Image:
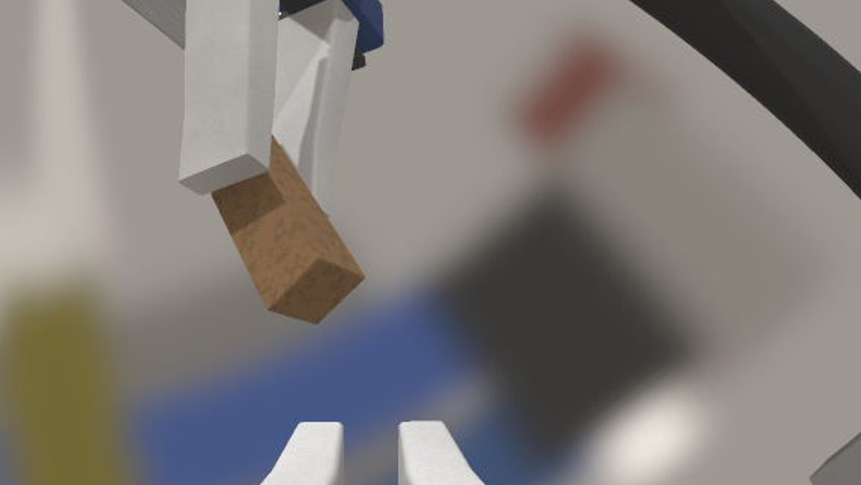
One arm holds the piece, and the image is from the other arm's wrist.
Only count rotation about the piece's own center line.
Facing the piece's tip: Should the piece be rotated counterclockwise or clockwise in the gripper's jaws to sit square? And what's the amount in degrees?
Clockwise, 8°
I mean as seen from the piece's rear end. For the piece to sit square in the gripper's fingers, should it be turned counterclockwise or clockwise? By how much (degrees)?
Counterclockwise, 8°
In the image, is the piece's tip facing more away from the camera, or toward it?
Toward
